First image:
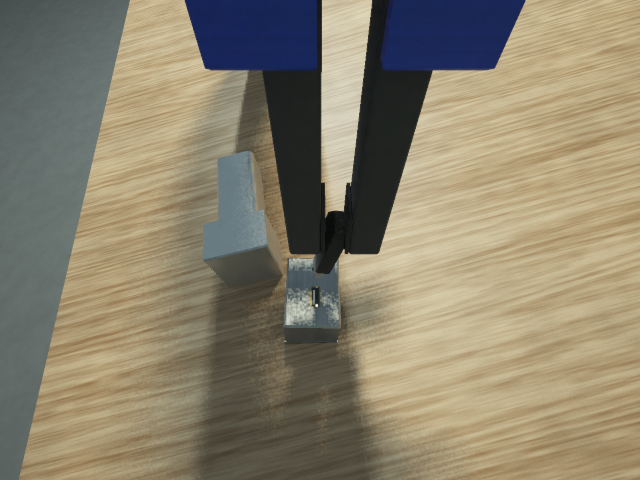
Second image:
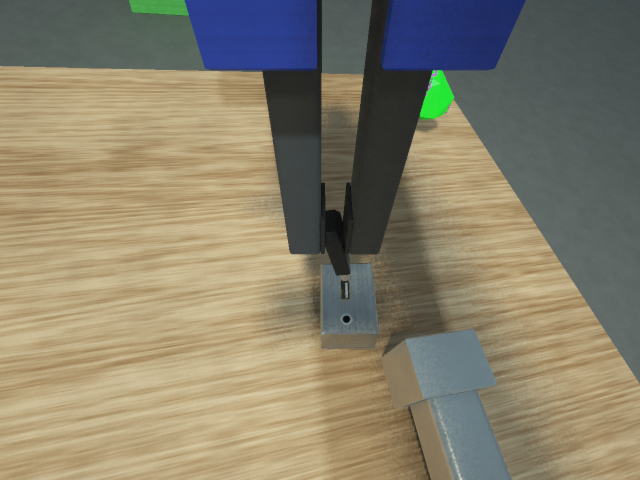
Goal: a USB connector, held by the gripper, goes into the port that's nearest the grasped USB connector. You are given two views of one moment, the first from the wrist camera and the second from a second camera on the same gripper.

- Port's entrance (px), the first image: [315, 296]
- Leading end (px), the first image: [317, 267]
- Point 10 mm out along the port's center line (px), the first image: [316, 290]
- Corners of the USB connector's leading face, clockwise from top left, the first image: [313, 257], [321, 258], [321, 278], [313, 277]
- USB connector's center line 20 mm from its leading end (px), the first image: [326, 249]
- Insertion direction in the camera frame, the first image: [-0.05, 0.53, 0.85]
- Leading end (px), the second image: [346, 270]
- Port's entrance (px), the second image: [345, 289]
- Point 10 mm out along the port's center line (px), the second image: [345, 282]
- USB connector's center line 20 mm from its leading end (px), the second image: [340, 251]
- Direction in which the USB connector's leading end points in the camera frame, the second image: [0.21, 0.55, 0.81]
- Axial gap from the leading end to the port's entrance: 31.6 mm
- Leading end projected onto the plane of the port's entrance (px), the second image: [345, 294]
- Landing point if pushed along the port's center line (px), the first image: [315, 291]
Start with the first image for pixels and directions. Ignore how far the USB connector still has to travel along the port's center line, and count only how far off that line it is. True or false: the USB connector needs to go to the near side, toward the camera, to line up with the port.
True
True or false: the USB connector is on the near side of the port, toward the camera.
False
